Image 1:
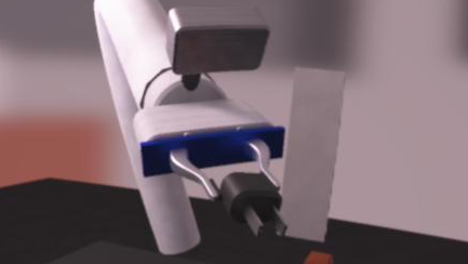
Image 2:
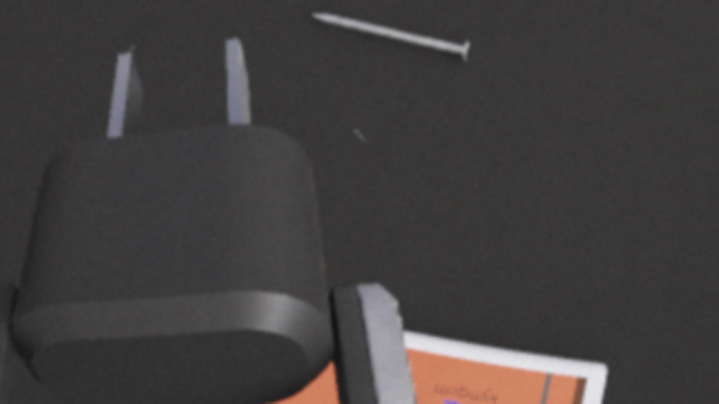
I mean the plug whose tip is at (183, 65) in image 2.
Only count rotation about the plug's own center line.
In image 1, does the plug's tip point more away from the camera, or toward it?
Toward

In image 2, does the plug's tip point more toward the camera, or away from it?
Away

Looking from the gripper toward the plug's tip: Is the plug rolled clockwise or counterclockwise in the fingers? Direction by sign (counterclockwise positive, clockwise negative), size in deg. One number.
+11
